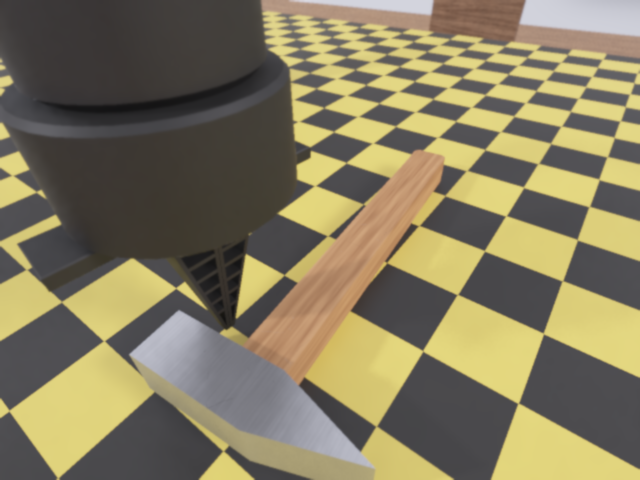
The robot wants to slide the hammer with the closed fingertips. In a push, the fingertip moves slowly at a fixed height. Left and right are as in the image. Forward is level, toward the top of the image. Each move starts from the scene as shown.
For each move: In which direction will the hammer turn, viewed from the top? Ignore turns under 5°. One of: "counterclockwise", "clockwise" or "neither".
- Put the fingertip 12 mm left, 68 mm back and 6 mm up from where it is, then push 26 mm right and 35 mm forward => neither
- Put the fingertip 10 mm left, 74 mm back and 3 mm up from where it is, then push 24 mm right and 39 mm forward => neither
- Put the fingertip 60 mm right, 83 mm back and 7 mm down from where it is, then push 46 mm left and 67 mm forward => counterclockwise
